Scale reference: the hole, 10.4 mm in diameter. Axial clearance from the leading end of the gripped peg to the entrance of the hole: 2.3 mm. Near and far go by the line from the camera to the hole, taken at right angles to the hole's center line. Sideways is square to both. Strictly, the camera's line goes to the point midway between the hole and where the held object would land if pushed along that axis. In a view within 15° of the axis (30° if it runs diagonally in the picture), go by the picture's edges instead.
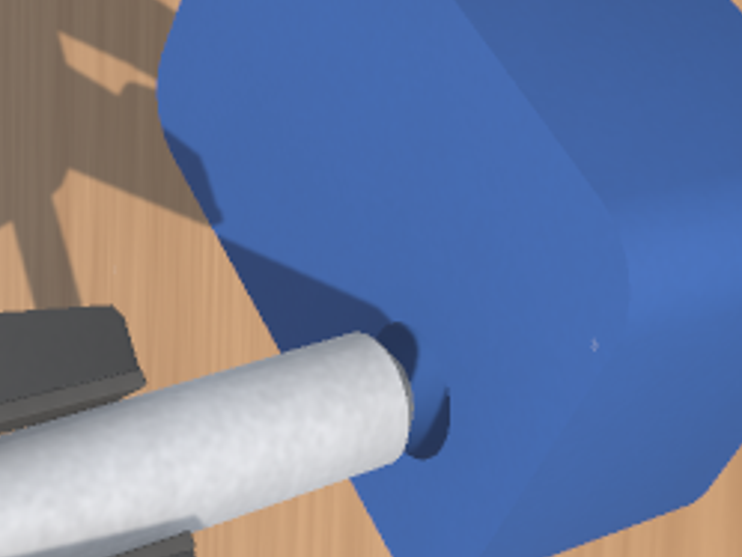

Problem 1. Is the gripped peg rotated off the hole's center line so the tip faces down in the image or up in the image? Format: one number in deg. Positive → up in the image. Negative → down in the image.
2

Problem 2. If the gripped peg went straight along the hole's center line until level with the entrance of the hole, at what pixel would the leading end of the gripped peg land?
[412, 385]

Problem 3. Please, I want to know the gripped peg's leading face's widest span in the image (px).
87

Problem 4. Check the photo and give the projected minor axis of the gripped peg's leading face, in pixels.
45

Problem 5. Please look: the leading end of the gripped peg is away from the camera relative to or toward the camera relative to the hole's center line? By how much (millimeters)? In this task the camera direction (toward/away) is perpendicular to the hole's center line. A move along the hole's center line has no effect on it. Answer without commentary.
0.7 mm toward

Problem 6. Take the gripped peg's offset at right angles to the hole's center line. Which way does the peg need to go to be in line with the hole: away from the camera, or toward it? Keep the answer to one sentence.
It needs to go away from the camera.

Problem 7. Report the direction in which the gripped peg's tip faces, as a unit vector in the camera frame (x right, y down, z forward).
[0.80, -0.09, 0.59]

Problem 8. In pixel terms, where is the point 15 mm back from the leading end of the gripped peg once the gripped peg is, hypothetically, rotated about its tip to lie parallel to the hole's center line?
[213, 441]

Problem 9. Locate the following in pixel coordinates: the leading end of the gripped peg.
[388, 392]

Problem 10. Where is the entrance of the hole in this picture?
[409, 390]

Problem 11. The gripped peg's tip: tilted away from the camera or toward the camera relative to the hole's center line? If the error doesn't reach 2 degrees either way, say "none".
none
